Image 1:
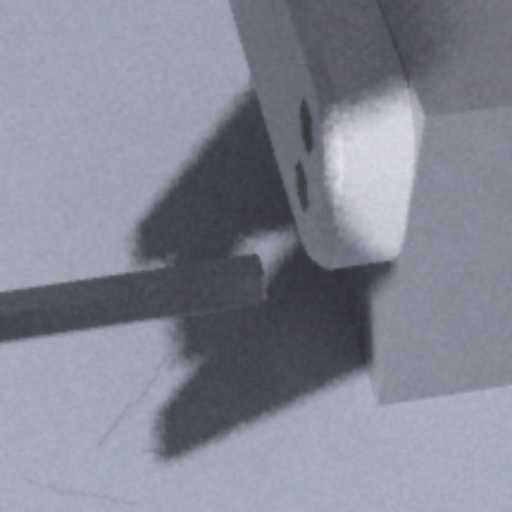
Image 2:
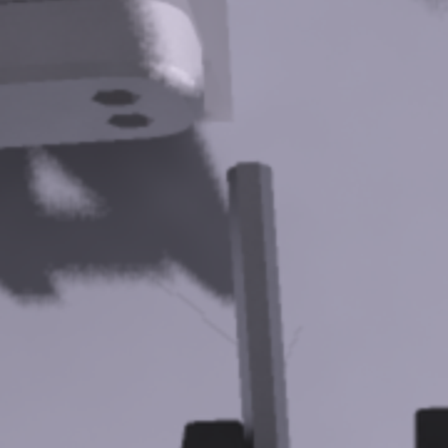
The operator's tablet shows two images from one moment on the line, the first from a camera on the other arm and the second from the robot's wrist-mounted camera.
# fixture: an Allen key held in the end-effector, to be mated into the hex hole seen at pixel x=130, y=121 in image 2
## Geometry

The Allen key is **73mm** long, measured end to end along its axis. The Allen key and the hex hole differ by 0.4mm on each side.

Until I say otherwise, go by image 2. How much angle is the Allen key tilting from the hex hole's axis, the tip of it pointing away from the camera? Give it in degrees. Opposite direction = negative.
0

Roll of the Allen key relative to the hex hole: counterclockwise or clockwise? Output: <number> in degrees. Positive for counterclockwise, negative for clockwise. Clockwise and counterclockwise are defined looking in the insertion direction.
-3

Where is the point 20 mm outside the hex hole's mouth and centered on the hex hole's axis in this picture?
x=136, y=239

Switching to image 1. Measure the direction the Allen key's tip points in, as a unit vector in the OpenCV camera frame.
[0.98, -0.16, 0.13]

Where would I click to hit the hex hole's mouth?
x=301, y=186

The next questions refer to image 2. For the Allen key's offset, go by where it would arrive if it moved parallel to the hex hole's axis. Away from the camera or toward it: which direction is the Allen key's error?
Toward the camera.

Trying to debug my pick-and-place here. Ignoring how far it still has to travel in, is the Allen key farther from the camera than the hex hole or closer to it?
Closer

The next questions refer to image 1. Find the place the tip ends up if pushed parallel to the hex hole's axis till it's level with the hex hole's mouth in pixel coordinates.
x=336, y=268

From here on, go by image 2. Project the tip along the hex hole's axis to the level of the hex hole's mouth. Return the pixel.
x=245, y=104

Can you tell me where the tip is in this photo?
x=248, y=166

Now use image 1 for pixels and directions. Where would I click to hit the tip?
x=261, y=279

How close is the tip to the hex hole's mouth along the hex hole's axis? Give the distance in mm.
10.3 mm

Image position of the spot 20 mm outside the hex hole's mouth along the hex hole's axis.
x=164, y=205
